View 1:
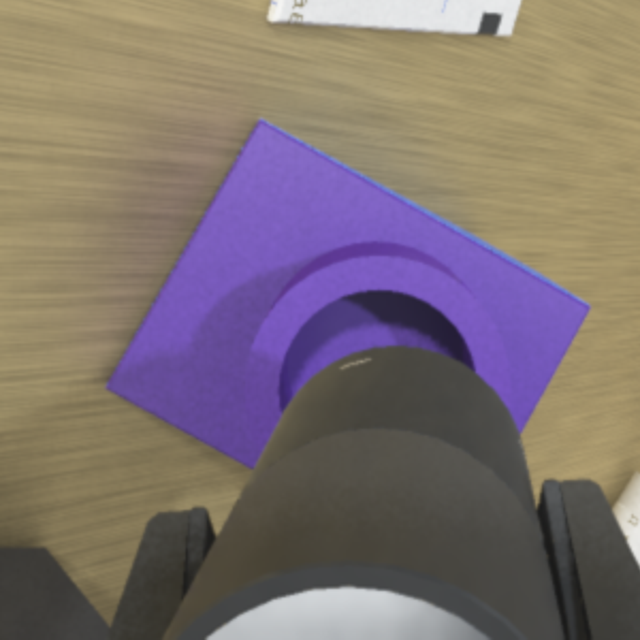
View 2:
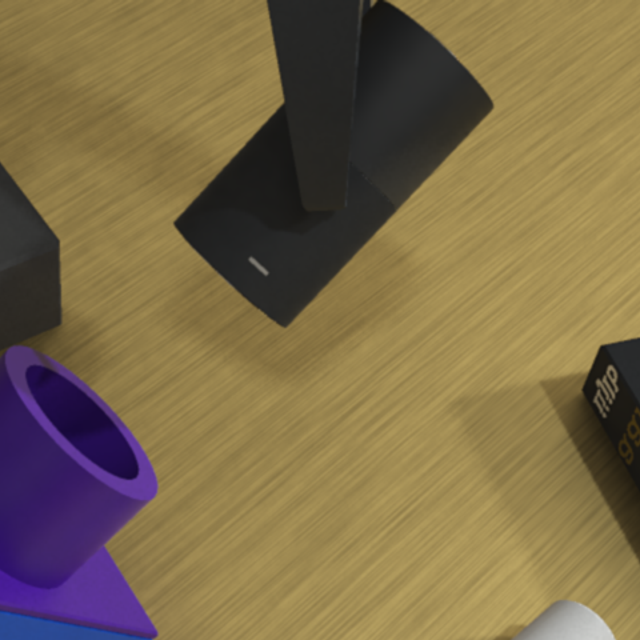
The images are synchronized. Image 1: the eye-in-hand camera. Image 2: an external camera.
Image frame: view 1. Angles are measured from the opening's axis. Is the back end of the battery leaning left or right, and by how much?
Left, 5.2°

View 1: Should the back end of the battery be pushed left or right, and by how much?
Right, 5.2°

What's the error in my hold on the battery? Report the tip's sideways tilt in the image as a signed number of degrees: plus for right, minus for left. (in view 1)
5.2°

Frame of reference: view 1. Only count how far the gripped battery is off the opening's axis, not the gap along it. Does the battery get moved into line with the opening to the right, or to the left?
left

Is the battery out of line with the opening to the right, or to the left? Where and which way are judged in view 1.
right

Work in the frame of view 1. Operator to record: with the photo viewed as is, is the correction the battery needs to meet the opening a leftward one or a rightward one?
Leftward

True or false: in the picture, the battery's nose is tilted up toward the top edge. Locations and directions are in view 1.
True

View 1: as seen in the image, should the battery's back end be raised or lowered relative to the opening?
it should be raised.
